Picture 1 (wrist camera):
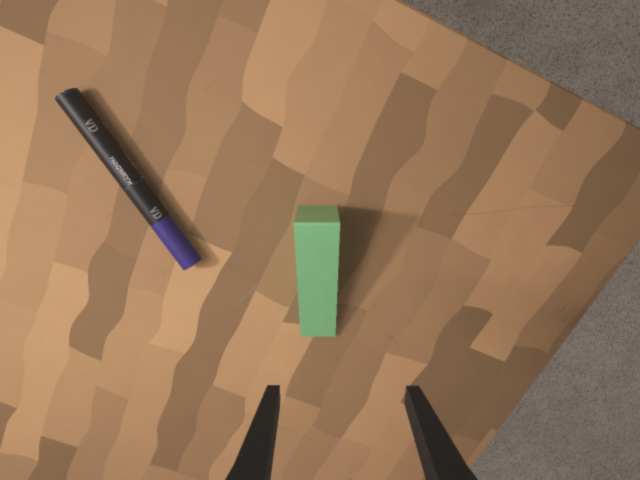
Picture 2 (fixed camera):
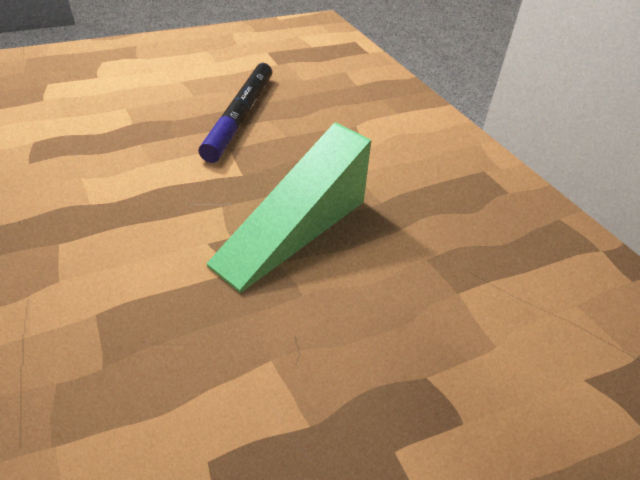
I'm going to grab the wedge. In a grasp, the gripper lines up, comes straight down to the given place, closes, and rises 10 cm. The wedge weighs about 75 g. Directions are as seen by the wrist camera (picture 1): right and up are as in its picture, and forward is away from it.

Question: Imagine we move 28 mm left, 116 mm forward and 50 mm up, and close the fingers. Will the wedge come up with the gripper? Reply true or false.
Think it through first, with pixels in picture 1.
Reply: Open fingertips: (258, 259) and (330, 259)
Their height above the table: 20 mm
Way in: a finger hits the wedge at (330, 262).
Answer: false

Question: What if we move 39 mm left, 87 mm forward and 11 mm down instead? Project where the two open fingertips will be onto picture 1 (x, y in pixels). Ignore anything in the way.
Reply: (234, 356) and (315, 356)

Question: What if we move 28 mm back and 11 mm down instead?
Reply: (271, 457) and (423, 458)

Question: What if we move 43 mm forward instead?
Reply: (288, 360) and (386, 361)

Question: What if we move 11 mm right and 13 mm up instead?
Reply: (306, 362) and (431, 362)
